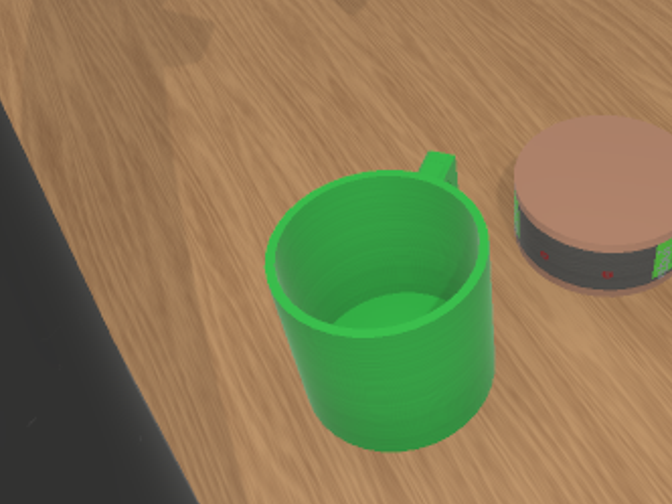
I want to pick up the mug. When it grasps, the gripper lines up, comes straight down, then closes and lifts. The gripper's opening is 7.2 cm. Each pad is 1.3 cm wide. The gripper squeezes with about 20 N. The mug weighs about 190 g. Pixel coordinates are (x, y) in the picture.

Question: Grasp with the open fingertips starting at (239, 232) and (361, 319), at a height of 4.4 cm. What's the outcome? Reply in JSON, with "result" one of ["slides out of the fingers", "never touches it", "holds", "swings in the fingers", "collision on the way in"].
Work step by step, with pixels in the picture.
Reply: Way in: clear.
The fingers overlap it by 3.1 cm from their tips.
Width at the pads: 1.0 cm
Once gripped, the pads press on it about 10° from head-on.
Weight: about 190 g
Center of mass: (397, 309), 3.8 cm horizontally from the middle of where it's gripped
The pads can hold that.
Answer: {"result": "holds"}
